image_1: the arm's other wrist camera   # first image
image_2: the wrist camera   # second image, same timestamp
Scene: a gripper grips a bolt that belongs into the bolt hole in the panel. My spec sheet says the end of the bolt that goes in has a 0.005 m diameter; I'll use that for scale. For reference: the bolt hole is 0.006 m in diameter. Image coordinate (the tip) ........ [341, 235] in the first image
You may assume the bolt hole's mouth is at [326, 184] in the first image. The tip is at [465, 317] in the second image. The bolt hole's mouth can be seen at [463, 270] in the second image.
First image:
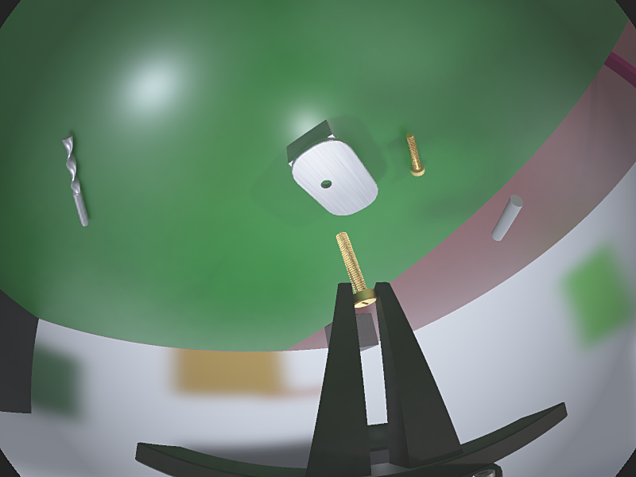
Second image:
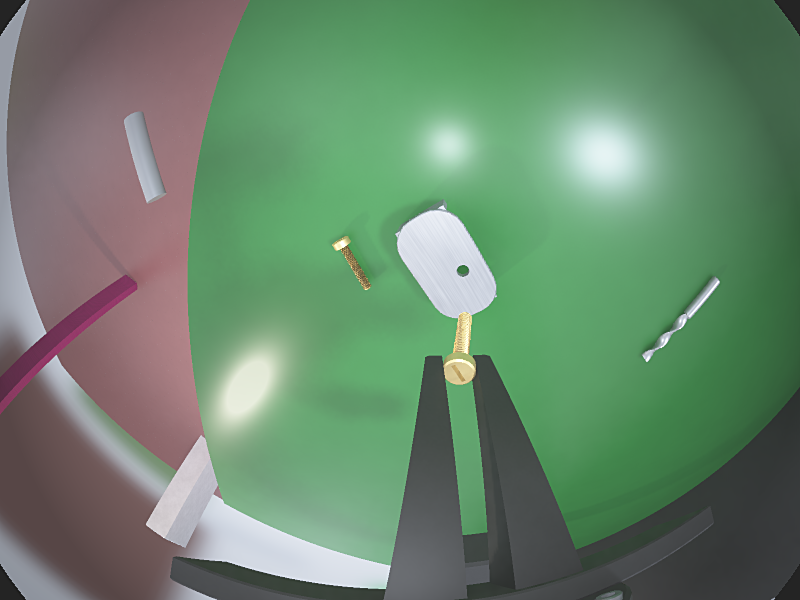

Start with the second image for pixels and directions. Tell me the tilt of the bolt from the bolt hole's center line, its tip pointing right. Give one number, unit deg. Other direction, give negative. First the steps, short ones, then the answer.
Tip at [465, 317]
30 mm back along its center line: [458, 371]
If it were straight, that would be at [467, 375]
The difference has a component of 8.4 px left
At about 3.55 px/mm, that's 8.4 / 3.55 = 2.4 mm
Its rear end leans asin(2.4 / 30) = 5° that way, so its tip points right
=> 5
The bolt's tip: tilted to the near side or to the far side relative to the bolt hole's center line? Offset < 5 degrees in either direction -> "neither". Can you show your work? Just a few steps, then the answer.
If it were straight, the bolt would be seen about 33° from end-on
It's seen about 31° from end-on
Its rear end leans 33 - 31 = 2° to the near side, so its tip points to the far side
=> neither
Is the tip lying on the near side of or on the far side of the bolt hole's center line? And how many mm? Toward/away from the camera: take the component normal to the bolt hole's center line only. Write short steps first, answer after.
The second image: tip at [465, 317], bolt hole at [463, 270]
The first image: tip at [341, 235], bolt hole at [326, 184]
Let g be the gap along the axis, d the offset away from the second image's camera, and s the offset to the right in the second image
s ≈ -0.4 mm
In the second image it looks 16.8 mm out along the axis: 0.41 g + 0.91 d = 16.8
In the first image it looks 22.0 mm out along the axis: 0.68 g - 0.73 d - 0.04 s = 22.0
Solving: g = 35.1 mm, d = 2.6 mm
=> Far side, 2.6 mm
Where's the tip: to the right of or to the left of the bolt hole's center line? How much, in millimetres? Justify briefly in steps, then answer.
Tip at [465, 317], bolt hole at [463, 270]
Gap along the axis ≈ 35.0 mm
Pushed straight in, it lands at [462, 276]
Its miss has a component of 0.9 px left
Scale that way ≈ 2.15 px/mm
Offset = 0.9 / 2.15 = 0.4 mm
=> Left, 0.4 mm
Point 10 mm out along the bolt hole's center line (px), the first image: [330, 197]
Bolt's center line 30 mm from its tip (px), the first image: [364, 301]
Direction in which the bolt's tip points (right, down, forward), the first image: [-0.24, -0.81, 0.53]
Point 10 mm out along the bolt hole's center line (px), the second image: [463, 280]
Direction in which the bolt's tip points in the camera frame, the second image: [0.24, -0.46, 0.86]
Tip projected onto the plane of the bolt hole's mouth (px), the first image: [326, 180]
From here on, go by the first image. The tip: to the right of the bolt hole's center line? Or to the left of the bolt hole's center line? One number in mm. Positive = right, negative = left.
0.6
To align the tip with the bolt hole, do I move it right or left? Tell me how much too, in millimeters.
Left, 0.6 mm
